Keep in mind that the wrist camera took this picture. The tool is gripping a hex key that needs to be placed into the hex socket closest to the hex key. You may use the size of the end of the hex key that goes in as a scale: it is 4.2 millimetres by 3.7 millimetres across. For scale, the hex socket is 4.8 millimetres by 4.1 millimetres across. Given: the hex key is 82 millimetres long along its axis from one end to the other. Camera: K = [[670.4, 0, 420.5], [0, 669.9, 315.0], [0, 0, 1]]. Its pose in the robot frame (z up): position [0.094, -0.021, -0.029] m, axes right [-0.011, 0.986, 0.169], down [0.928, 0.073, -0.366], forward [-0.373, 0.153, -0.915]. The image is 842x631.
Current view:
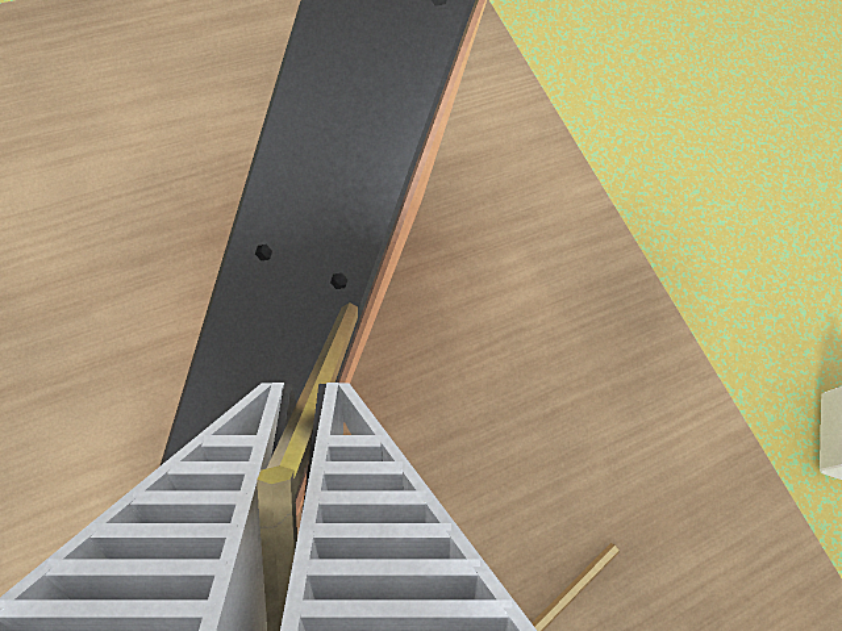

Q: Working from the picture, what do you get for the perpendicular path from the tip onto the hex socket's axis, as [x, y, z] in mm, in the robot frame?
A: [-2.3, -6.6, 0.1]
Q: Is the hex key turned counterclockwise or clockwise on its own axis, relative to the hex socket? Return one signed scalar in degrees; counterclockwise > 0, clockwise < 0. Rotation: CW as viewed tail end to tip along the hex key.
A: 21
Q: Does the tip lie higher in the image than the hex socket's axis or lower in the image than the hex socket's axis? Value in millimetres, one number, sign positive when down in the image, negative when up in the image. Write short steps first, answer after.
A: Tip at (350,311), hex socket at (339,281)
Gap along the axis ≈ 22.9 mm
Pushed straight in, it lands at (364,291)
Its miss has a component of 9.8 px down in the image
Scale that way ≈ 3.77 px/mm
Offset = 9.8 / 3.77 = 2.6 mm
Answer: 2.6
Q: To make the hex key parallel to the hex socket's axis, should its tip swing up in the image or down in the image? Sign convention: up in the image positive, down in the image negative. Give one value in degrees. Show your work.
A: Tip at (350,311)
50 mm back along its center line: (317,392)
If it were straight, that would be at (298,385)
The difference has a component of 6.9 px down in the image
At about 6.1 px/mm, that's 6.9 / 6.1 = 1.1 mm
Its tail end leans asin(1.1 / 50) = 1° that way, so its tip points up in the image
Answer: -1
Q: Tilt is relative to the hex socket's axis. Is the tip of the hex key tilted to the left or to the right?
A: The tip is tilted to the left.
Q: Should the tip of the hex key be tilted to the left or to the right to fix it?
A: The tip should be tilted to the right.
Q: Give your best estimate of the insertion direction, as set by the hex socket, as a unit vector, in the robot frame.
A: [-0.58, 0.19, -0.79]
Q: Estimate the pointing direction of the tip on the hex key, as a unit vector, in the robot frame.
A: [-0.60, 0.13, -0.79]
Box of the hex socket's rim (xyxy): [330, 272, 347, 289]
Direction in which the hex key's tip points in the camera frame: [0.00, -0.26, 0.97]
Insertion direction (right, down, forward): [0.06, -0.23, 0.97]
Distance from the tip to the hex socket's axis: 7.0 mm
